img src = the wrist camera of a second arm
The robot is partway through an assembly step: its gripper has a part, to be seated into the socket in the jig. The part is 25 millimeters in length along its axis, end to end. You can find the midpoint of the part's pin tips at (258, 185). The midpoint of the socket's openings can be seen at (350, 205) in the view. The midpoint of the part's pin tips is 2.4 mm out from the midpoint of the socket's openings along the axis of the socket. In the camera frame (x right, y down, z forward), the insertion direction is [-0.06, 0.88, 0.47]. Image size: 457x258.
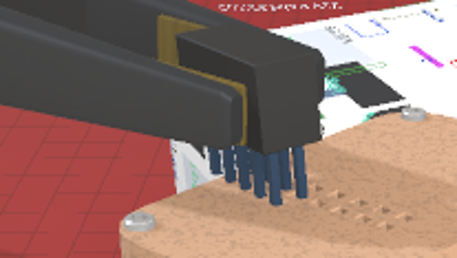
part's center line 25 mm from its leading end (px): (243, 44)
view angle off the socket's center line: 67.2°
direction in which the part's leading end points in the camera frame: [0.01, 0.89, 0.45]
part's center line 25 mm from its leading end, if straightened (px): (253, 45)
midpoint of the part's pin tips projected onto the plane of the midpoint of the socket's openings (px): (258, 198)
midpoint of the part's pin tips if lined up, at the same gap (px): (350, 193)
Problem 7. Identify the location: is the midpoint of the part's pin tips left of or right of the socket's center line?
left
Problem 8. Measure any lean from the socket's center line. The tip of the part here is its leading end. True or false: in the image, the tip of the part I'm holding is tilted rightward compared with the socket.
True
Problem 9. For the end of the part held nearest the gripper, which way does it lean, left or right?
left
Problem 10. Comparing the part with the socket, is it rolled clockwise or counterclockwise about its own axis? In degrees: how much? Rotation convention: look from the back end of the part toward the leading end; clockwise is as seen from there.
clockwise, 16.2°
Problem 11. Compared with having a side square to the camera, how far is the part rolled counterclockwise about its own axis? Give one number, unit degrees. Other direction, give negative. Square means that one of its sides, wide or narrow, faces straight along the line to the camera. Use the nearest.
28.3
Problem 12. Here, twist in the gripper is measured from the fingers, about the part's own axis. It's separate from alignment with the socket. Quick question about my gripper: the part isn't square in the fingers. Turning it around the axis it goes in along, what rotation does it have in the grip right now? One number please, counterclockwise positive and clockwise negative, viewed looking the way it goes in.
-25.1°
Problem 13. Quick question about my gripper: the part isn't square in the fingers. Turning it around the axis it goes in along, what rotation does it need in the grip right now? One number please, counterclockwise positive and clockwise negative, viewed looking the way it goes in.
25.1°
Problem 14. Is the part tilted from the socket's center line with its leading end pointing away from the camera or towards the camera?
towards
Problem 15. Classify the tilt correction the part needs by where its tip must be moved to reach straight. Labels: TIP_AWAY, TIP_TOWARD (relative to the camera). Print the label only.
TIP_AWAY
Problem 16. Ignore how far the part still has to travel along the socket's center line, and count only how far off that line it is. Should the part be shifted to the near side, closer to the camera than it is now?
Yes
